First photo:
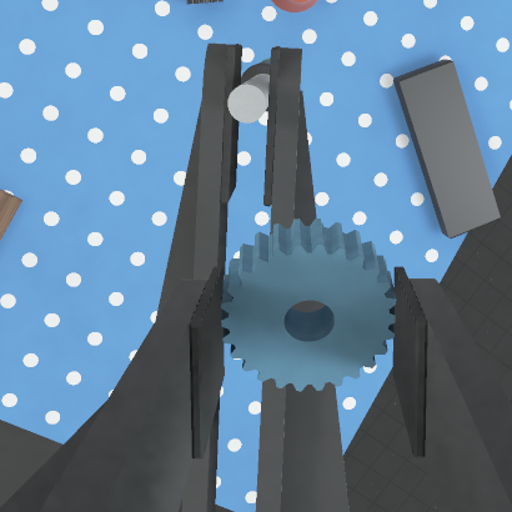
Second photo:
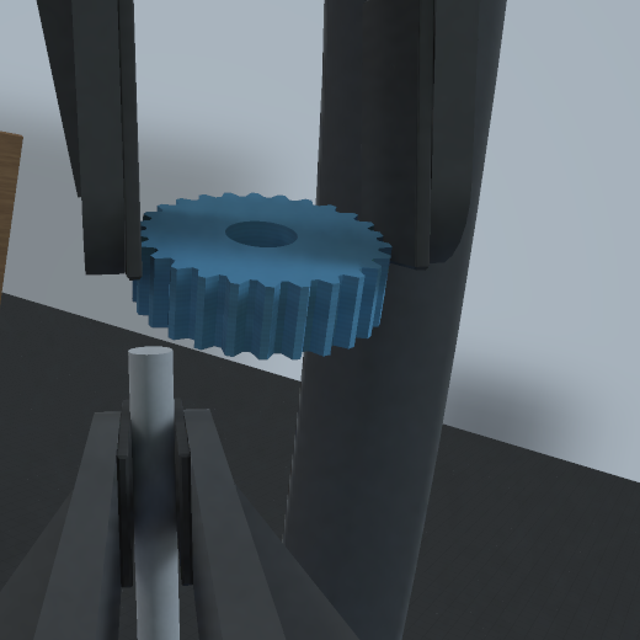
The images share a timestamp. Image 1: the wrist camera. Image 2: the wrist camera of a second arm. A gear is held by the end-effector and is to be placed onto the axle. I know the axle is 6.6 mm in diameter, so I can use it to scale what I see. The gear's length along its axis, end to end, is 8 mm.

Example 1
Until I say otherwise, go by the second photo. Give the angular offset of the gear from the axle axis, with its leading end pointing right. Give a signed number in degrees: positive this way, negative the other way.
-4
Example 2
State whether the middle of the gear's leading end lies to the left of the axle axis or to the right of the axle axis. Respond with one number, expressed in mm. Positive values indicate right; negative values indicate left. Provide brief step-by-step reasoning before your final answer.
Leading end at [255, 299], axle at [150, 350]
Gap along the axis ≈ 11.0 mm
Pushed straight on, it lands at [256, 395]
Its miss has a component of 103.3 px right
Scale that way ≈ 7.63 px/mm
Offset = 103.3 / 7.63 = 13.5 mm
Answer: 13.5
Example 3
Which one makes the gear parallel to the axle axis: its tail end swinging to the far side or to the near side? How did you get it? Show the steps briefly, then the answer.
If it were straight, the gear would be seen about 82° from end-on
It's seen about 65° from end-on
Its tail end leans 82 - 65 = 17° to the near side, so its leading end points to the far side
Answer: Far side
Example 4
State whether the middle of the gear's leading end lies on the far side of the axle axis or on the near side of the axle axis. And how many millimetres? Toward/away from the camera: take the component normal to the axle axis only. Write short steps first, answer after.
Leading end at [255, 299], axle at [150, 350]
Gap along the axis ≈ 11.0 mm
Pushed straight on, it lands at [256, 395]
Its miss has a component of 45.9 px to the near side
Scale that way ≈ 1.6 px/mm
Offset = 45.9 / 1.6 = 28.7 mm
Answer: Near side, 28.7 mm
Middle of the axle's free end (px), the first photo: [247, 103]
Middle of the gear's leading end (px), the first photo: [307, 292]
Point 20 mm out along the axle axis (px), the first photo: [237, 113]
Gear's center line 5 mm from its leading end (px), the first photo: [308, 310]
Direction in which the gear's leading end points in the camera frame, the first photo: [-0.05, -0.45, 0.89]
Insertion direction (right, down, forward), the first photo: [-0.02, -0.15, 0.99]
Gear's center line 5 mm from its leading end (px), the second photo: [259, 258]
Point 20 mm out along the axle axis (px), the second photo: [146, 214]
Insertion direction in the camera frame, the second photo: [0.03, 0.99, 0.15]
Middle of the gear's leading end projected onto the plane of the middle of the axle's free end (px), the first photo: [307, 274]
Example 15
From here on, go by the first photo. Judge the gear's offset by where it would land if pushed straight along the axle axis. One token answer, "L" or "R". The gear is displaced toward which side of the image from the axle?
R
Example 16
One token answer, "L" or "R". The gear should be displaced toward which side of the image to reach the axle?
L
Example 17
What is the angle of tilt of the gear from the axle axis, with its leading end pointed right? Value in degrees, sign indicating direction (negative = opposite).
-2
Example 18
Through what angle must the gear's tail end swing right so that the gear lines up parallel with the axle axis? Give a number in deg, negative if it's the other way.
-2
